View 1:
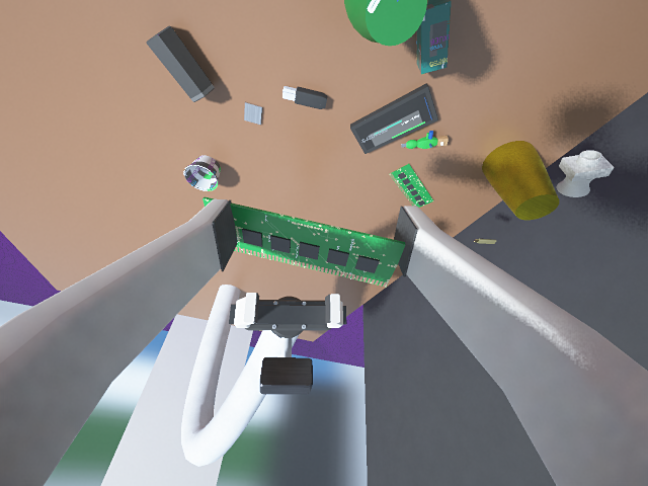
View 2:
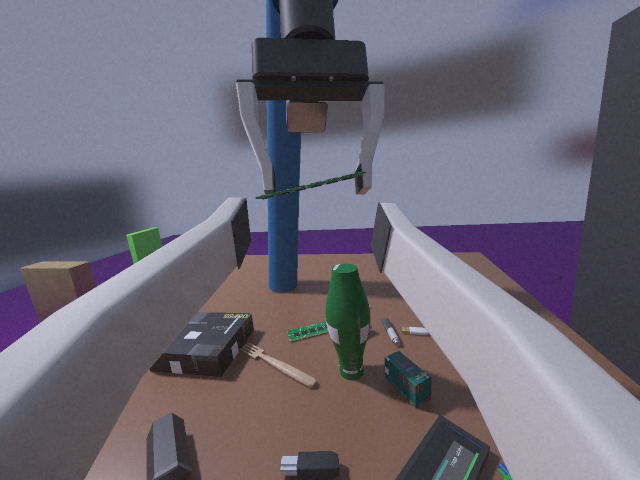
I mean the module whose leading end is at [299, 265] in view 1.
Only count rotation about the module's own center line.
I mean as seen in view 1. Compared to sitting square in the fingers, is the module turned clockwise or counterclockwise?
Clockwise
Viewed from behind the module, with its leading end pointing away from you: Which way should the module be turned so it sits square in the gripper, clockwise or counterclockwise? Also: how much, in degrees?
11.3° counterclockwise
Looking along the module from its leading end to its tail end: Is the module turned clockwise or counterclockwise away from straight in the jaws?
Counterclockwise
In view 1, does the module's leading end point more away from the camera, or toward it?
Away
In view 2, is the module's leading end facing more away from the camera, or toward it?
Toward
